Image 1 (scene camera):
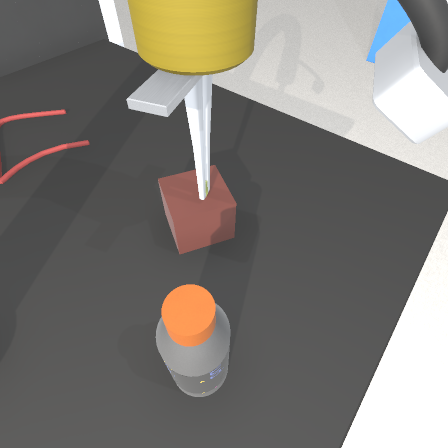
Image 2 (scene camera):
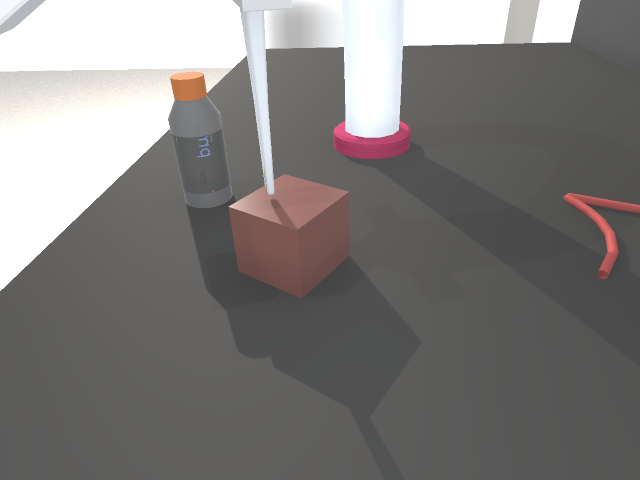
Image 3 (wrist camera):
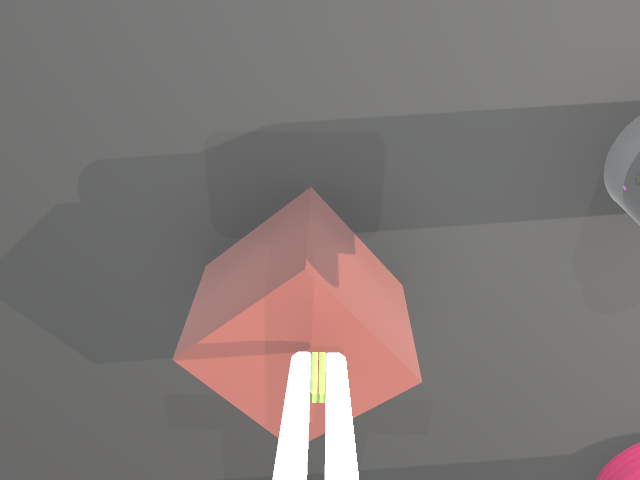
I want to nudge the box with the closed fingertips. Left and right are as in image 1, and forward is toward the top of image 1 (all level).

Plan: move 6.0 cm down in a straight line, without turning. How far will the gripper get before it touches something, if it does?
About 0.6 cm
